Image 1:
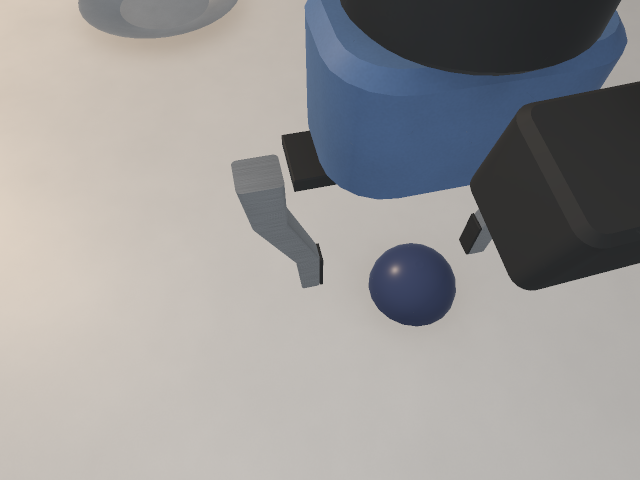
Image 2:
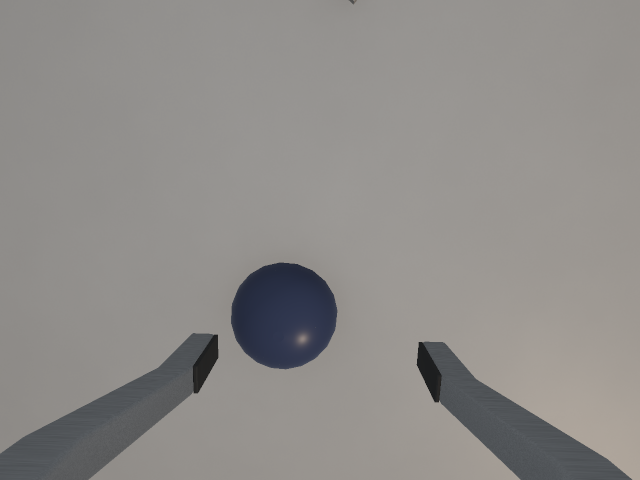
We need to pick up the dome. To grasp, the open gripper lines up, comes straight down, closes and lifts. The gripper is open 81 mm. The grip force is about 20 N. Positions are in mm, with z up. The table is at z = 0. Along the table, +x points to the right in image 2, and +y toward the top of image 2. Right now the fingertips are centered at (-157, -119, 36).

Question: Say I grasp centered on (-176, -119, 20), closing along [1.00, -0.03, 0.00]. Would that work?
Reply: No
